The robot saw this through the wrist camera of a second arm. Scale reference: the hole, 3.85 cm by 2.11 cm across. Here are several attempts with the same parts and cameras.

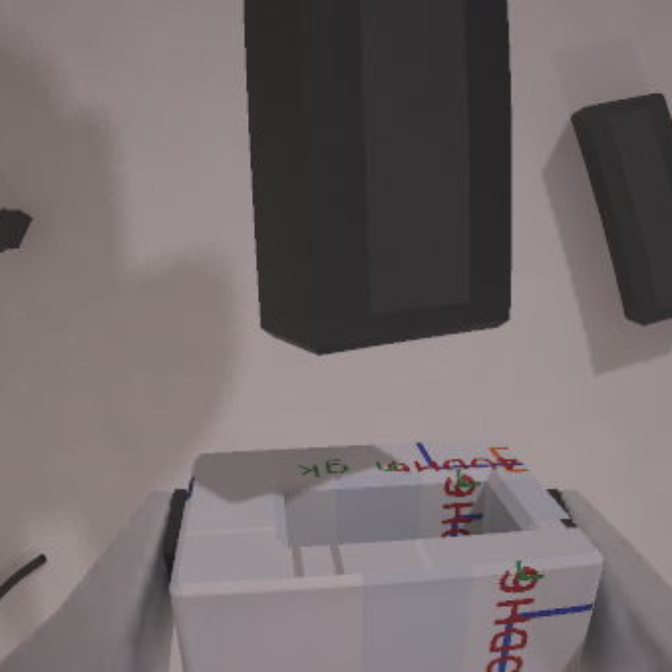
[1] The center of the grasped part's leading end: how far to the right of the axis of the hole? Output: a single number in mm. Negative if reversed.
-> -2.4

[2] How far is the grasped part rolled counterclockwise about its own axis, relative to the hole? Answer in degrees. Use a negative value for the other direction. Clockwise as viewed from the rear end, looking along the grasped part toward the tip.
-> 23
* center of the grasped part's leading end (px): (388, 331)
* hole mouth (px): (399, 503)
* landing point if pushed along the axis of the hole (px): (384, 504)
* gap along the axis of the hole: 29.6 mm

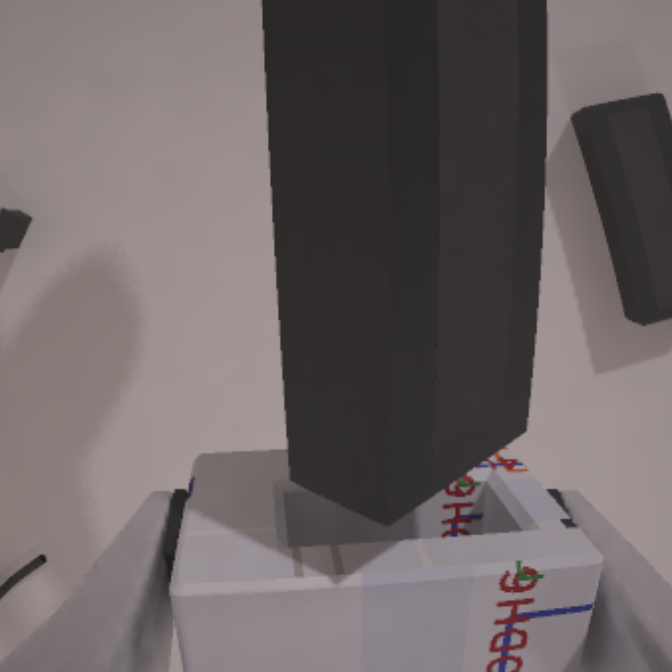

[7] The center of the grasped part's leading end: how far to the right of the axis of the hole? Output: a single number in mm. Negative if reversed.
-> 2.6

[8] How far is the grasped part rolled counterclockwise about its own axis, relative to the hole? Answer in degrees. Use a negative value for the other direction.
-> 40
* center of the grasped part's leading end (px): (417, 462)
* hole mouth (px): (399, 503)
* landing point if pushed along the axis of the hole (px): (413, 537)
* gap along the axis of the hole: 12.6 mm

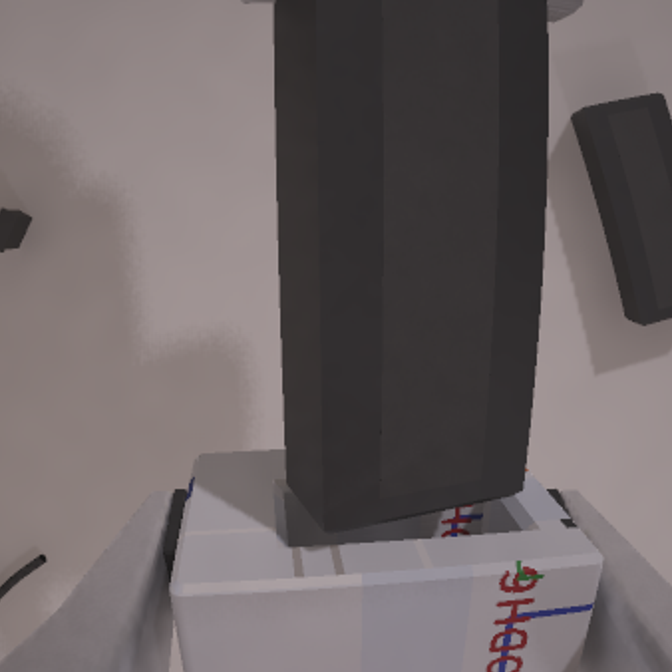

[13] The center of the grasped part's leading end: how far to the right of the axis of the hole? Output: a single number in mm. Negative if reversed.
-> 0.9

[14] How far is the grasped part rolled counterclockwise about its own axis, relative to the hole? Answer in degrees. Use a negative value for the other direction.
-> 15
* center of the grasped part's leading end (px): (404, 495)
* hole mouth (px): (399, 503)
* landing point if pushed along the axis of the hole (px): (404, 513)
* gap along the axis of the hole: 3.4 mm
